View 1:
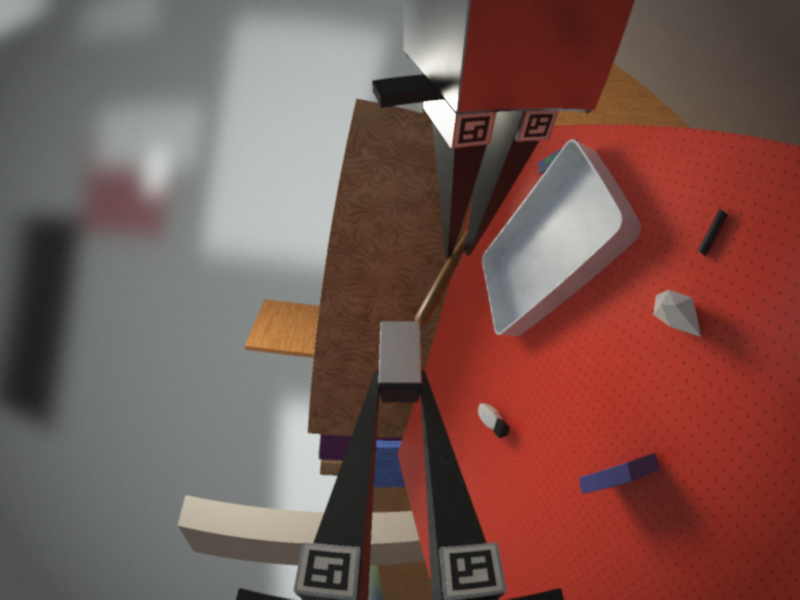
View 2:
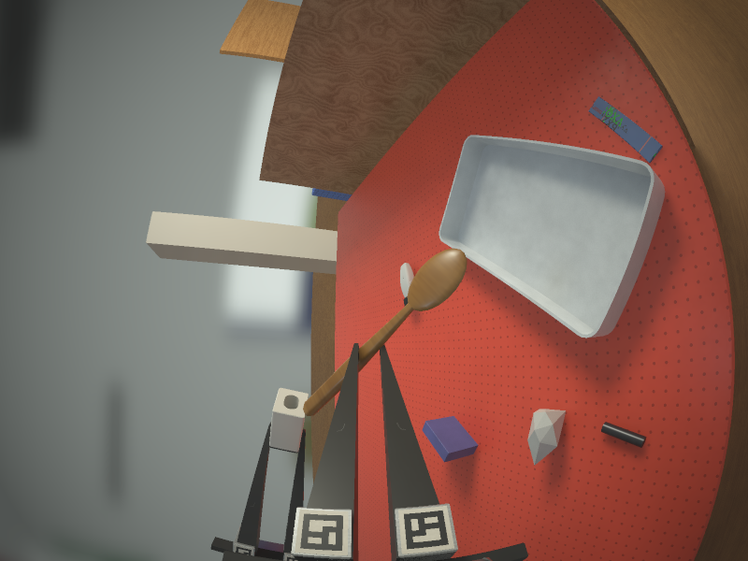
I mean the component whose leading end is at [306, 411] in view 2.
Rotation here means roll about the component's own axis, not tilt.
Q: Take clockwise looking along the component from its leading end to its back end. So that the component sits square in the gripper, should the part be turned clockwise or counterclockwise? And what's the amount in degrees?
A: 34° counterclockwise
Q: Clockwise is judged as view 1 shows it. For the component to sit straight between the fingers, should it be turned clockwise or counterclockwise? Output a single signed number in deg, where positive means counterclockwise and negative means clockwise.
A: +34
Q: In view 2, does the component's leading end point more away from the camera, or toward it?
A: Away
